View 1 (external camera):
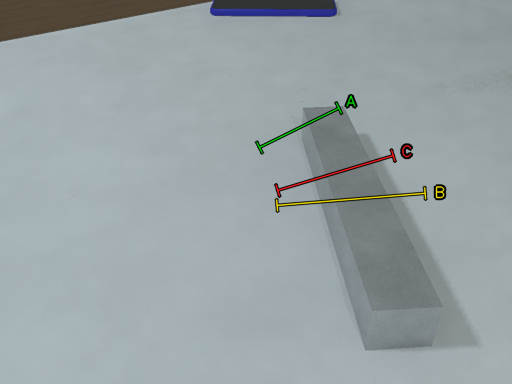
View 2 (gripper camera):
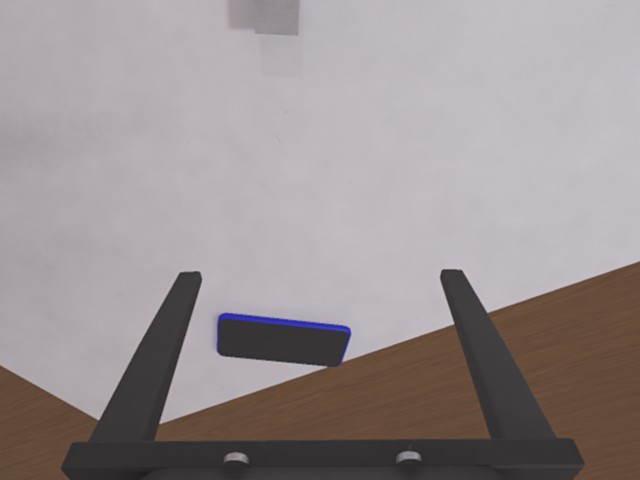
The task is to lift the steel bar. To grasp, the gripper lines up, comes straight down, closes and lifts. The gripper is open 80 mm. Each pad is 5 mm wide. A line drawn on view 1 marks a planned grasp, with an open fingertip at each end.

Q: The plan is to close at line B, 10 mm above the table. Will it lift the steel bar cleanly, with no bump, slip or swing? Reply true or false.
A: true
